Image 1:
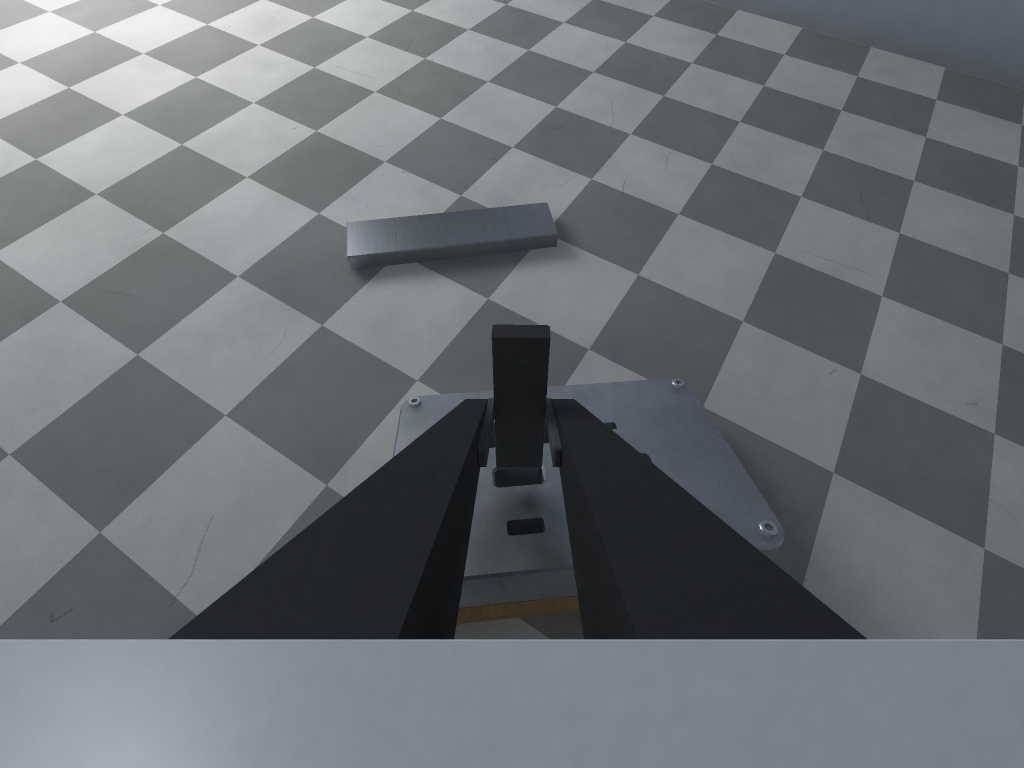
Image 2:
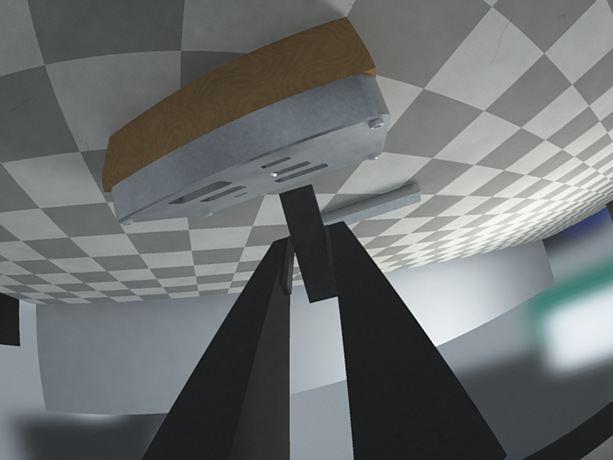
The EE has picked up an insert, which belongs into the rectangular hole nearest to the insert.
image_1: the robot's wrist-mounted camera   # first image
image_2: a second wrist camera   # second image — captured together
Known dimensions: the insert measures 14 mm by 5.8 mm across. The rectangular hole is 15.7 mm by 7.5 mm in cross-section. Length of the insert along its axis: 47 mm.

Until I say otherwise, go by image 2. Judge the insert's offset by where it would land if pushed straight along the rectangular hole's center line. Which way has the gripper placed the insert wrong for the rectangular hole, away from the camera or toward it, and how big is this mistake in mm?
Toward the camera, 2 mm.
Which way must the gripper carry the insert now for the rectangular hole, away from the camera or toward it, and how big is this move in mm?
Away from the camera, 2 mm.
